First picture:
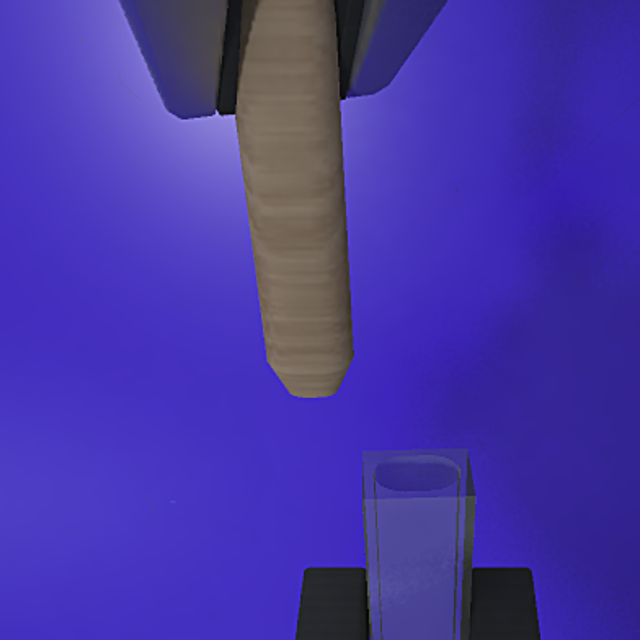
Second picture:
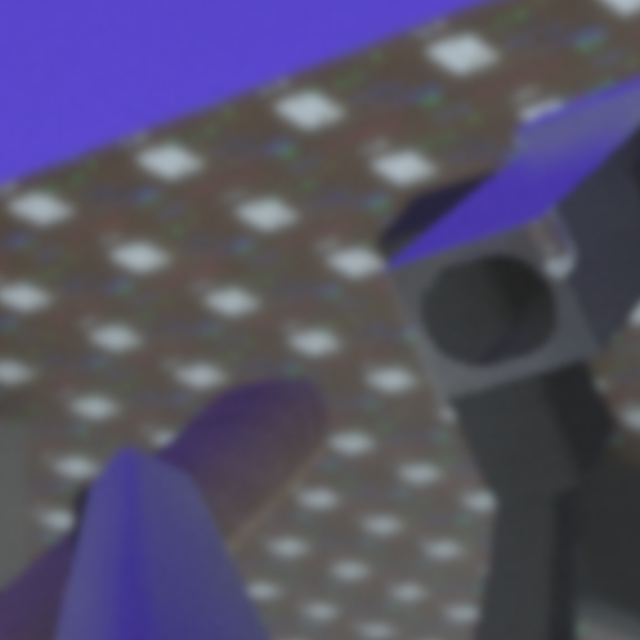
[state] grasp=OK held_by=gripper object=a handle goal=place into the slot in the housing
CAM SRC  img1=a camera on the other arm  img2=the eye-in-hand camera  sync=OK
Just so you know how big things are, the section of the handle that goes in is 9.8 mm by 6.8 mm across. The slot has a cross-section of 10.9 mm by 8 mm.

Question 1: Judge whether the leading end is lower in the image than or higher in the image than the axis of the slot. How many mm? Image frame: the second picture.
5.5 mm lower

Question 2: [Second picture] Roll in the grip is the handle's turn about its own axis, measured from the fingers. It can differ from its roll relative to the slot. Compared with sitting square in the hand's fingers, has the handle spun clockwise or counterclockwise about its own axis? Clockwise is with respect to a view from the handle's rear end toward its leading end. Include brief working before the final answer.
Across its leading end, its midline runs from (278, 380) to (300, 432)
Square in the fingers, that would run from (268, 386) to (310, 426)
So it's rolled about 28° clockwise
=> Clockwise
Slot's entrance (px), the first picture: (417, 472)
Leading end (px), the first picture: (313, 388)
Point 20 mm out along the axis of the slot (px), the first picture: (416, 318)
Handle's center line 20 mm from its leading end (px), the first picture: (296, 207)
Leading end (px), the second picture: (289, 406)
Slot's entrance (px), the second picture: (487, 311)
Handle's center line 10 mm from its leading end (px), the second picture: (232, 461)
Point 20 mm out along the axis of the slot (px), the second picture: (388, 407)
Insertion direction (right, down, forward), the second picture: [0.52, -0.17, 0.84]
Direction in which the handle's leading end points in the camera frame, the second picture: [0.50, -0.20, 0.84]
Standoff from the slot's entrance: 11.9 mm
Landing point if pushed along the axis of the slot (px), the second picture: (352, 351)
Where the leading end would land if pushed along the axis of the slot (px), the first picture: (321, 474)

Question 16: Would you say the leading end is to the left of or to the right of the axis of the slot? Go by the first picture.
Left

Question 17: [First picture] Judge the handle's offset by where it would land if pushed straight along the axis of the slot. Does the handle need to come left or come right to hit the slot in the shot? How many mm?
Right, 11.9 mm

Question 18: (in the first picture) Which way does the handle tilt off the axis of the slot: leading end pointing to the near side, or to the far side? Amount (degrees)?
1° to the far side

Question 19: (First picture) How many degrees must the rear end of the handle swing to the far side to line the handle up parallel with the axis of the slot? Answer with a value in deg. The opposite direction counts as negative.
1
